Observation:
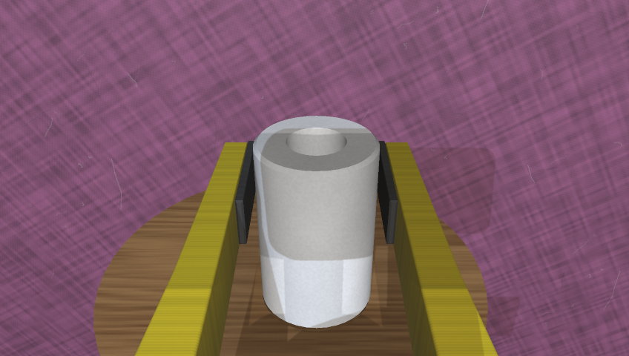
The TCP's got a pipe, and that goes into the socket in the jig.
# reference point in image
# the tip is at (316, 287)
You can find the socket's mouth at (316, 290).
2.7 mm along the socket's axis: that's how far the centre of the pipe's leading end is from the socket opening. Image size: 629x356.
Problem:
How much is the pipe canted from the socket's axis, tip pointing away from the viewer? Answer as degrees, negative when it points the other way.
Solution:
-1

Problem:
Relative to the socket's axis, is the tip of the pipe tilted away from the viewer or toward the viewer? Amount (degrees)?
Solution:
1° toward

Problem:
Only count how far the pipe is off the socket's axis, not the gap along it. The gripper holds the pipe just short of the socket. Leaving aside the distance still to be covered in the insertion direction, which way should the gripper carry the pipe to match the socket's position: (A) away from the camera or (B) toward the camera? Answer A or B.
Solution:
A

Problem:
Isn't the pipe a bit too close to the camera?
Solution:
Yes

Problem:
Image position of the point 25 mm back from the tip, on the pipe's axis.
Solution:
(316, 222)

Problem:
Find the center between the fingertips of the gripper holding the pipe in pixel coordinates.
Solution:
(316, 160)

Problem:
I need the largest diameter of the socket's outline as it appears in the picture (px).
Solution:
107

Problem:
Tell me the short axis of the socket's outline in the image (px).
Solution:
75

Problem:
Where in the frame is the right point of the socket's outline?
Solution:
(369, 290)

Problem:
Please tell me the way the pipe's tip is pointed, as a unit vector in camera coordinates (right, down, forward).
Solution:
[0.00, 0.86, 0.51]

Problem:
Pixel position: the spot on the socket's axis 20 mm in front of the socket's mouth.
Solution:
(316, 240)

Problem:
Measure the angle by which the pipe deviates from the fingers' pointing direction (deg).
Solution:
91

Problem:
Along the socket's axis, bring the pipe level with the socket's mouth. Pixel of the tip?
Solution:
(316, 293)

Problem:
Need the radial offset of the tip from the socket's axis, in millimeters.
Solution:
1.7

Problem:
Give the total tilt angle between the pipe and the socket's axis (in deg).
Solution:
1
